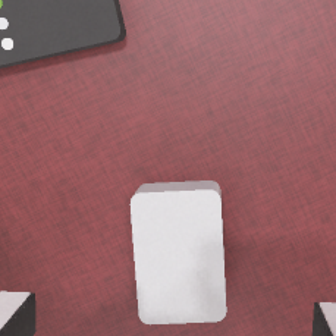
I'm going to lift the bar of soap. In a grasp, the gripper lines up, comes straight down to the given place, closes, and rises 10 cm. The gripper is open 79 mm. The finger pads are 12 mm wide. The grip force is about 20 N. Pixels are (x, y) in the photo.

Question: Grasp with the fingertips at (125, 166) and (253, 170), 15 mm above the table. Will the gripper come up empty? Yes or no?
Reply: Yes
